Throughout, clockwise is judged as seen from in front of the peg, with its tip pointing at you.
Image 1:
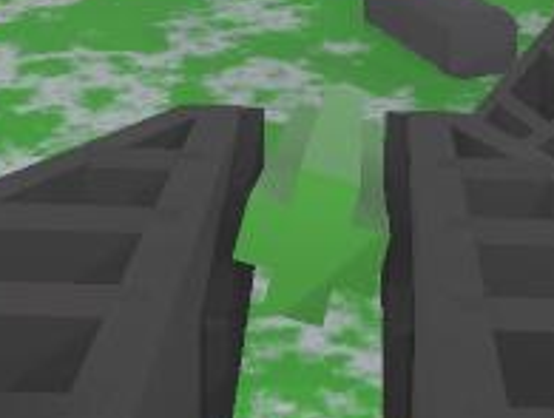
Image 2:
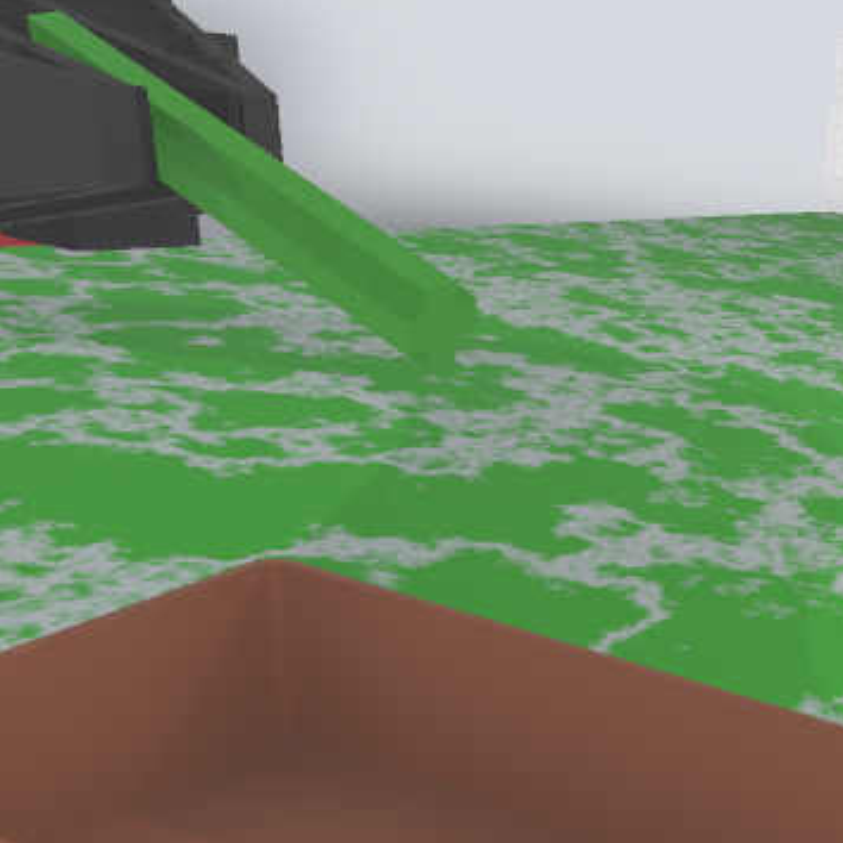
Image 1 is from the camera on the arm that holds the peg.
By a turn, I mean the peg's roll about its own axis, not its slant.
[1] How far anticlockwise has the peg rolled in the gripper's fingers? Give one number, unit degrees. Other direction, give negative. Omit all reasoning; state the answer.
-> 13

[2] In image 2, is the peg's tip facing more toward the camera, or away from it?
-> Toward

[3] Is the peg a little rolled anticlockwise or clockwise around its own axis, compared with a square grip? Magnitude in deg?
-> Anticlockwise, 13 deg
